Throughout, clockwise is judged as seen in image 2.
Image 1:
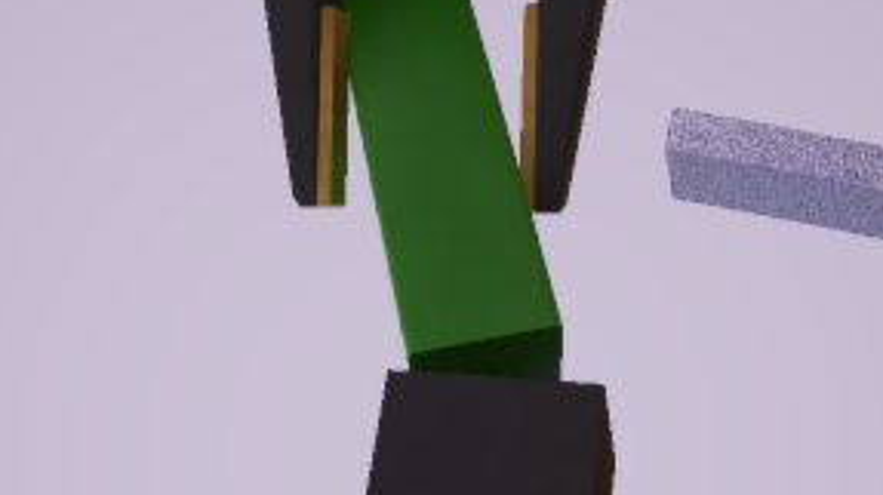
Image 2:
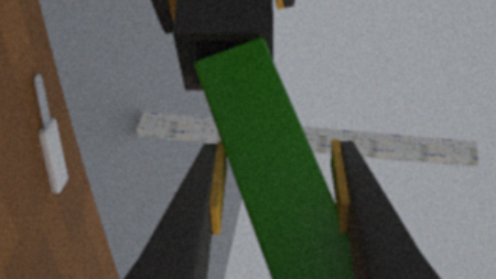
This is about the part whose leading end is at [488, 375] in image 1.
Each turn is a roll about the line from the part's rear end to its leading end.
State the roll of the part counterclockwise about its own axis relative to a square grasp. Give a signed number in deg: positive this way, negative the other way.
6.3
